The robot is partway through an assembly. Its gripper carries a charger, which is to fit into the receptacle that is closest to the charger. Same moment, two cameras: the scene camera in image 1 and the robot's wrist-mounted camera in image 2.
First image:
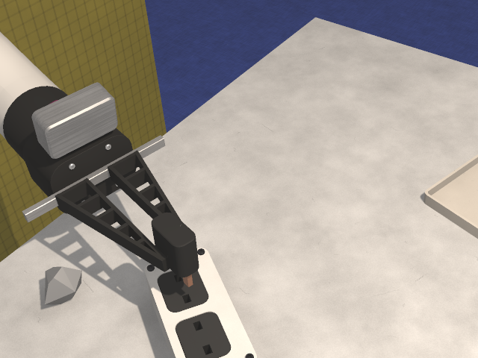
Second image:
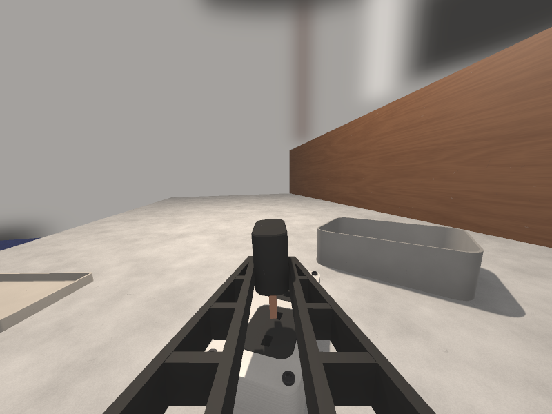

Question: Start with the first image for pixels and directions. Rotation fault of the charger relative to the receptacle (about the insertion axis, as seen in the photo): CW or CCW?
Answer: CCW

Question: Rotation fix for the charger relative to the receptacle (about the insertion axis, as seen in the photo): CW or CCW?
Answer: CW

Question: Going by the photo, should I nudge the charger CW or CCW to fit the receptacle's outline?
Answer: Nudge it 18° CW.
